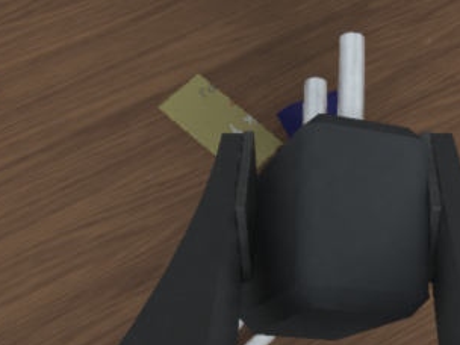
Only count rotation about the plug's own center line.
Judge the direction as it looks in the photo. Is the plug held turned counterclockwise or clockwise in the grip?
Clockwise
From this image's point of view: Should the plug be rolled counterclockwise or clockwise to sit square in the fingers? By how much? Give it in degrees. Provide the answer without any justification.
20 degrees counterclockwise
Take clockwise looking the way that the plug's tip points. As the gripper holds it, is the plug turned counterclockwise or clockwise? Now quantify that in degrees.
20 degrees clockwise
